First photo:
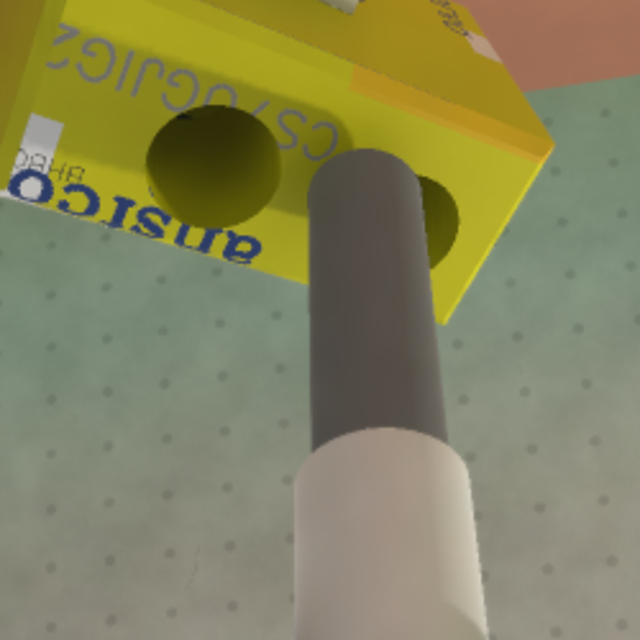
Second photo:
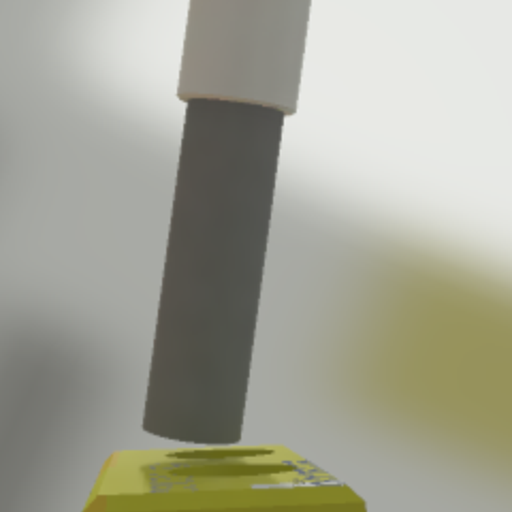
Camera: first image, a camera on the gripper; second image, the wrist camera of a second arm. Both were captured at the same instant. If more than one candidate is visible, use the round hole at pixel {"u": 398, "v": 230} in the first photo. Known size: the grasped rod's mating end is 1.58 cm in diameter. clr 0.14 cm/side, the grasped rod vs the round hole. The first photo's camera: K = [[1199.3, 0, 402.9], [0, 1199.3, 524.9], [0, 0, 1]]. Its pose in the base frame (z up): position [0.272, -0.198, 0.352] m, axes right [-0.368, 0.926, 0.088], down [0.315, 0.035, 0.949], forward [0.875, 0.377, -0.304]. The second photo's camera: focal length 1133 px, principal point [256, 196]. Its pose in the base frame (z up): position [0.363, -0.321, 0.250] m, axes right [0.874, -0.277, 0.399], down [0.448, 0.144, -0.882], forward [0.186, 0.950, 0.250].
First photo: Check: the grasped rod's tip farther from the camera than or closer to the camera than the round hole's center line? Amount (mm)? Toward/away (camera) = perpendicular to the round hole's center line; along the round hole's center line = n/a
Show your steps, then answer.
The first photo: leading end at [364, 197], round hole at [398, 230]
The second photo: leading end at [191, 433], round hole at [220, 453]
Let g be the gap along the axis, d the offset away from the first photo's camera, and s the offset to the right in the first photo
s ≈ -2.6 mm
In the first photo it looks -6.0 mm out along the axis: 0.58 g + 0.81 d + 0.01 s = -6.0
In the second photo it looks 3.3 mm out along the axis: 1.0 g + 0.06 d + 0.05 s = 3.3
Solving: g = 4.0 mm, d = -10.3 mm
=> Closer, 10.3 mm
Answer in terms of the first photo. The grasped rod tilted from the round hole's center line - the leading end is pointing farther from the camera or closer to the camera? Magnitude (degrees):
Closer, 1°
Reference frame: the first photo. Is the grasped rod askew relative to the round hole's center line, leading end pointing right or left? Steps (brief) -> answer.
Leading end at [364, 197]
50 mm back along its center line: [381, 469]
If it were straight, that would be at [464, 436]
The difference has a component of 89.8 px left
At about 8.96 px/mm, that's 89.8 / 8.96 = 10.0 mm
Its tail end leans asin(10.0 / 50) = 12° that way, so its leading end points right
=> Right
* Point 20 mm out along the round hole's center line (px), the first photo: [433, 311]
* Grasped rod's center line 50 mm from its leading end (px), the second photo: [234, 121]
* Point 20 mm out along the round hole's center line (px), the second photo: [217, 332]
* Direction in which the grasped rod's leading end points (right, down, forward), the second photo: [-0.13, 0.99, -0.03]
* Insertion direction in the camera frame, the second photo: [0.03, 0.99, -0.14]
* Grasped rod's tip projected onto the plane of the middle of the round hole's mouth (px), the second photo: [192, 459]
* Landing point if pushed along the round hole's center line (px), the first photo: [358, 182]
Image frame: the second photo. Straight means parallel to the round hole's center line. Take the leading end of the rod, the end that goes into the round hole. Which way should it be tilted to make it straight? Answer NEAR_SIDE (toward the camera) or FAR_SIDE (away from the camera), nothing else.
NEAR_SIDE
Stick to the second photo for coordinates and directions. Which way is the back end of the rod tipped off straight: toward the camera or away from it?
The back end is tipped toward the camera.
